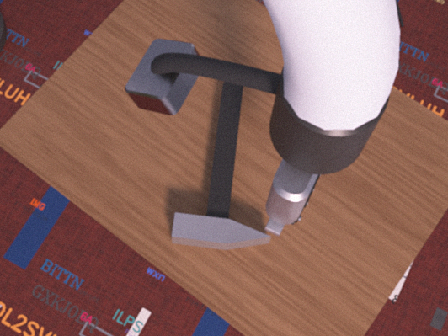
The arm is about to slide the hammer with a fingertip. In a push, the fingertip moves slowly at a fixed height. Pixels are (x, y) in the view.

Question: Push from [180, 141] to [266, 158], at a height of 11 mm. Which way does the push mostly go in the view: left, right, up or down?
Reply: right

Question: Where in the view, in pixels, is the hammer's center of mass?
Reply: [213, 224]

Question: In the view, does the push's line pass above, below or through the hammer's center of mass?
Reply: Above it

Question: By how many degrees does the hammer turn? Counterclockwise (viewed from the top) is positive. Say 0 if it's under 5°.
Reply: -40
